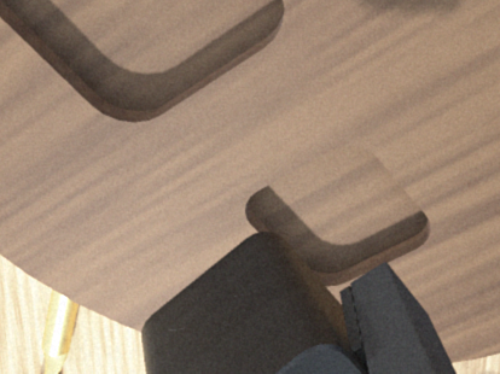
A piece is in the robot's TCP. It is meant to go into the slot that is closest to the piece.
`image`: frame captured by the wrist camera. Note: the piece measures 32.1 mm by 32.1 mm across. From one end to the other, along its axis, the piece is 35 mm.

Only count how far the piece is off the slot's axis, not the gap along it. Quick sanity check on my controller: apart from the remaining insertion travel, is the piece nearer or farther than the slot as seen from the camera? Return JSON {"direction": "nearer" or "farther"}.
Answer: {"direction": "nearer"}
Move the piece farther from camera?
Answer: Yes
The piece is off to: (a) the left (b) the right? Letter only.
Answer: a
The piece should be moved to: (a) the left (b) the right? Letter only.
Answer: b
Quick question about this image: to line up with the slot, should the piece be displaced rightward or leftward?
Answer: It should be displaced rightward.
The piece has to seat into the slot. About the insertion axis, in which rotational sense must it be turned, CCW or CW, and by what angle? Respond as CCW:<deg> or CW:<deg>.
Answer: CCW:3
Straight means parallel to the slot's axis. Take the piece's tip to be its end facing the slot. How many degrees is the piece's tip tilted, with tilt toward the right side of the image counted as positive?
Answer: -18°
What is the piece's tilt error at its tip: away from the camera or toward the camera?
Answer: The tip is off by 16° away from the camera.
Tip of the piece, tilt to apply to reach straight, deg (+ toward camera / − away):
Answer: 16°
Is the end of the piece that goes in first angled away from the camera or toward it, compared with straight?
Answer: away
